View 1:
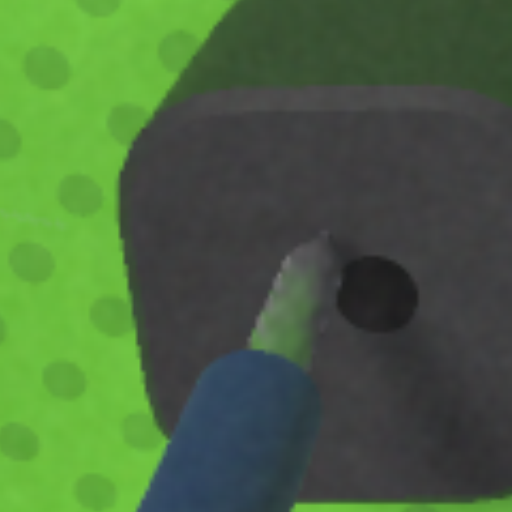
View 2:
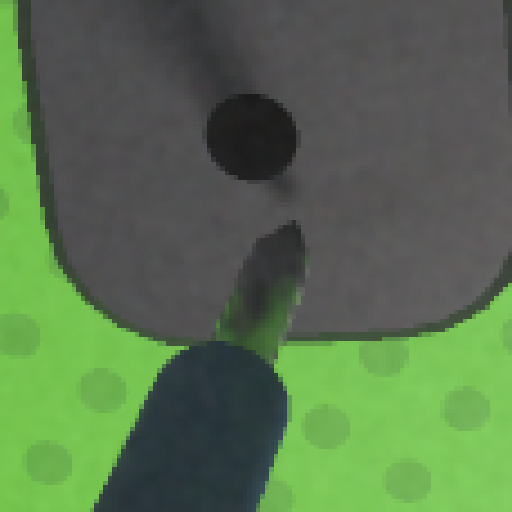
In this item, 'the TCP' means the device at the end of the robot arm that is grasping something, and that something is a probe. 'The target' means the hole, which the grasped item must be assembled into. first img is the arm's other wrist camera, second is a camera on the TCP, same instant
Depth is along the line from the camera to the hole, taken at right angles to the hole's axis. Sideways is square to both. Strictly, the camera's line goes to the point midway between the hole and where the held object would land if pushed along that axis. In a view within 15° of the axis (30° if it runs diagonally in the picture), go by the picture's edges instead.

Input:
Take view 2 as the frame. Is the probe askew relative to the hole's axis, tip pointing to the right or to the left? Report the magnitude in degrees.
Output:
Right, 1 degree
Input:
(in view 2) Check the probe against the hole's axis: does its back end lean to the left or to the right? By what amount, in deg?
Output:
Left, 1 degree
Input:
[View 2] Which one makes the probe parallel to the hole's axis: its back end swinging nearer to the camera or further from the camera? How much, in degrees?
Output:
Nearer, 3 degrees
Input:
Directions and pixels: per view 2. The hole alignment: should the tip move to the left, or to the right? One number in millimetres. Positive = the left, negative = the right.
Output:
5.5
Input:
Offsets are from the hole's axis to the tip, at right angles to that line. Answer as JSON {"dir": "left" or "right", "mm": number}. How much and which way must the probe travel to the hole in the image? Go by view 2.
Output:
{"dir": "left", "mm": 5.5}
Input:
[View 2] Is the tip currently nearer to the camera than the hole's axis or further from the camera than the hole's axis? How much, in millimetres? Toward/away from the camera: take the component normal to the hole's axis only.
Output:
Further, 4.7 mm
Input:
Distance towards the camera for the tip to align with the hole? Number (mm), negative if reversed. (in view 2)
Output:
4.7
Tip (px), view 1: [327, 235]
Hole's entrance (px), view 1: [375, 294]
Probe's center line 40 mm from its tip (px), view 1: [227, 483]
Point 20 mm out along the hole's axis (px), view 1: [327, 416]
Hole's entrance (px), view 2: [251, 137]
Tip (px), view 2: [294, 224]
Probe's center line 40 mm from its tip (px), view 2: [188, 482]
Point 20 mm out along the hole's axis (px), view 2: [210, 233]
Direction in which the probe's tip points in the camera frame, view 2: [0.03, -0.38, 0.92]
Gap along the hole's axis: 2.1 mm
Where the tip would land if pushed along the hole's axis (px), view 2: [298, 214]
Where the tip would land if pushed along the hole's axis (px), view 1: [332, 224]
